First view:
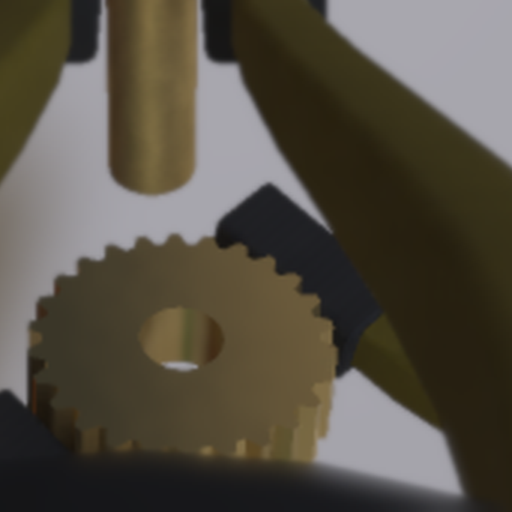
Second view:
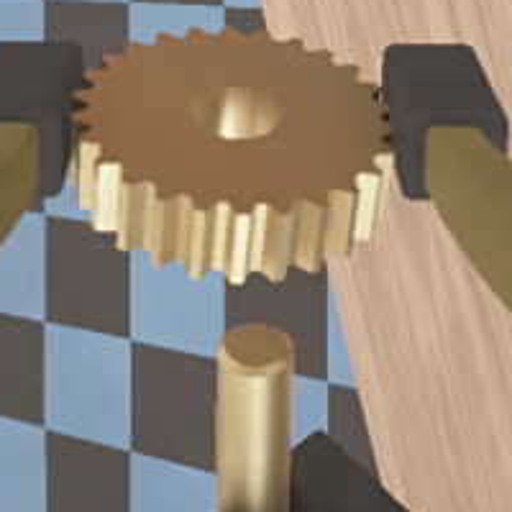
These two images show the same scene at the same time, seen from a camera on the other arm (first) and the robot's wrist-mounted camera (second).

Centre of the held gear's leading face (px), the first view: (181, 337)
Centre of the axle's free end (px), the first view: (152, 171)
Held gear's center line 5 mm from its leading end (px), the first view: (180, 371)
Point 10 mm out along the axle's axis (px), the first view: (152, 242)
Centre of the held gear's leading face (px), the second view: (229, 174)
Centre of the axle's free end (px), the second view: (255, 344)
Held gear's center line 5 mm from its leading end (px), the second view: (233, 136)
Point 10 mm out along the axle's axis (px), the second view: (256, 277)
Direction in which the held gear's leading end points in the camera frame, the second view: [-0.07, 0.88, 0.47]
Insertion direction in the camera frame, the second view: [0.00, 0.89, 0.45]
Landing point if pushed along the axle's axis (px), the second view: (228, 353)
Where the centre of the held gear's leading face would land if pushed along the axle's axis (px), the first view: (183, 162)
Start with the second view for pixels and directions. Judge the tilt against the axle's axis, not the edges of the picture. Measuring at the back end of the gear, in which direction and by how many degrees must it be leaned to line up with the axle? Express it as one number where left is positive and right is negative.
+4°
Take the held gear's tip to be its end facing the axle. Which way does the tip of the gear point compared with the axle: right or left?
Left
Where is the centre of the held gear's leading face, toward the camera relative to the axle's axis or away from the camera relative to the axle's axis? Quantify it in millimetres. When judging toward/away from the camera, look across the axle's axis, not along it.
Toward, 1.5 mm
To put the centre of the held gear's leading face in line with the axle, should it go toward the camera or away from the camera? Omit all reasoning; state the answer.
Away
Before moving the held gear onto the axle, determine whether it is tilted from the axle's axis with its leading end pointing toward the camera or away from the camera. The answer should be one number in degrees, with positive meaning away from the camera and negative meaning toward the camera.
1
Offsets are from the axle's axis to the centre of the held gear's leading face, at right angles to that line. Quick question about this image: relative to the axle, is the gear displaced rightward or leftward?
It's displaced leftward.
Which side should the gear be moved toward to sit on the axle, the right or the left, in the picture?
right
